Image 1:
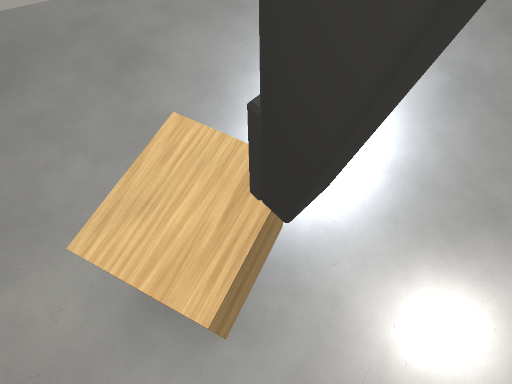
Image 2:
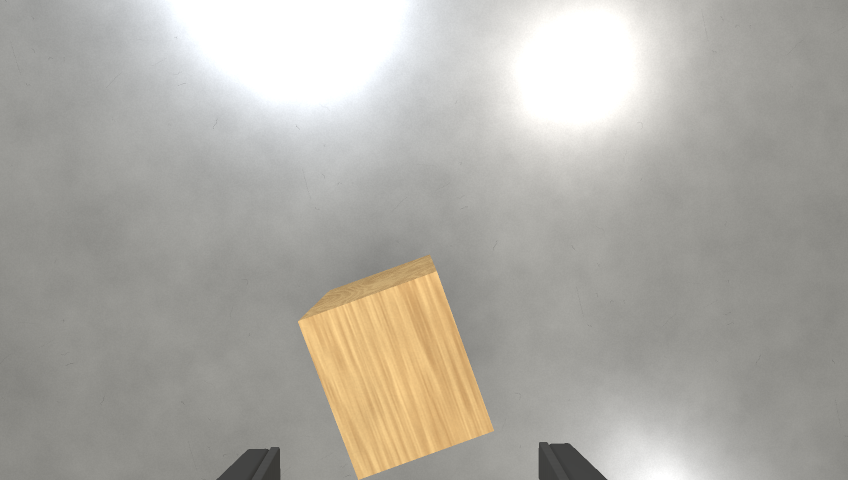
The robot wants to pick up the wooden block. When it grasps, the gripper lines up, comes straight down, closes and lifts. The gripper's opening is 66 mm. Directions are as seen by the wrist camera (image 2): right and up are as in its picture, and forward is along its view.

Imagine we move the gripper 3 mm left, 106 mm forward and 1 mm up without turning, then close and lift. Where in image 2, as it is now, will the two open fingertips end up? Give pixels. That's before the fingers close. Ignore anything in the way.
(340, 357) and (478, 355)

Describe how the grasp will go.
A finger hits the wooden block on the way in.

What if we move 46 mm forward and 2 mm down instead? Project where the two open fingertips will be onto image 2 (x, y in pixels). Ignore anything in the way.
(319, 407) and (507, 404)
